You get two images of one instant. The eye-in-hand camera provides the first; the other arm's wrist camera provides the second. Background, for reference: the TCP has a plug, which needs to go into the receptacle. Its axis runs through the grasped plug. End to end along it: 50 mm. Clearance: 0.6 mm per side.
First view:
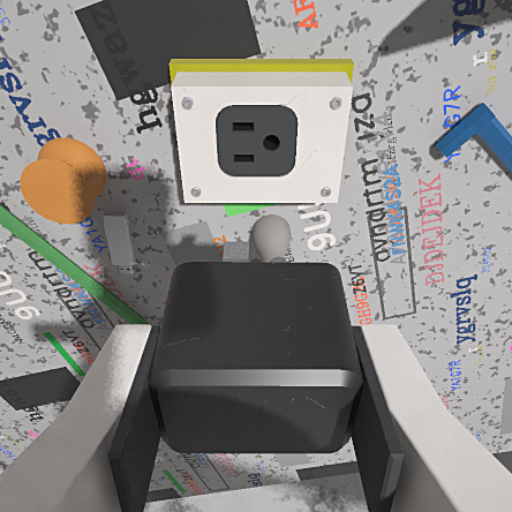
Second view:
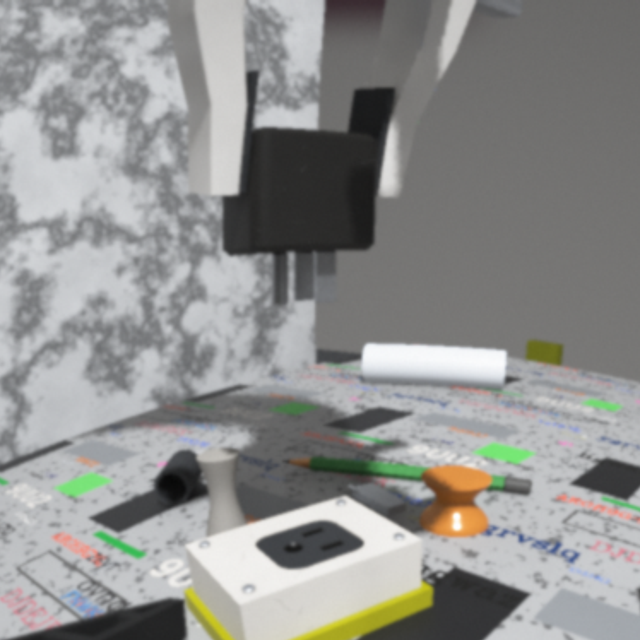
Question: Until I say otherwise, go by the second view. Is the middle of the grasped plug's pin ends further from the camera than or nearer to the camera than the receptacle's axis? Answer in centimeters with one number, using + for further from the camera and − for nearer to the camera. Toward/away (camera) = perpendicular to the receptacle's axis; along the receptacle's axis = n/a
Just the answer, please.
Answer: 0.00
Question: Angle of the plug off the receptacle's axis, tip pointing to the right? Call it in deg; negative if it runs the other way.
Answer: -0.2
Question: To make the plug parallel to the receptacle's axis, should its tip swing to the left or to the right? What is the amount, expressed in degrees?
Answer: Right, 0.2°
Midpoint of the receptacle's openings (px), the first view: (256, 143)
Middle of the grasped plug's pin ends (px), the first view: (256, 262)
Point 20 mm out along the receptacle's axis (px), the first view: (256, 165)
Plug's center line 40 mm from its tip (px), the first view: (256, 381)
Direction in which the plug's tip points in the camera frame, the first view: [0.00, -0.67, 0.74]
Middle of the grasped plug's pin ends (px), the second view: (298, 302)
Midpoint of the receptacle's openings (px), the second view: (309, 542)
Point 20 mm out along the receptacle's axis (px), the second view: (305, 486)
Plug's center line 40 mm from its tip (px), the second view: (299, 168)
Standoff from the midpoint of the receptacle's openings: 7.80 cm
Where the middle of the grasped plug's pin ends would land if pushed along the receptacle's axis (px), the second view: (309, 542)
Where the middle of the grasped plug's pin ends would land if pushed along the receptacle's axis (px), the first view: (256, 143)
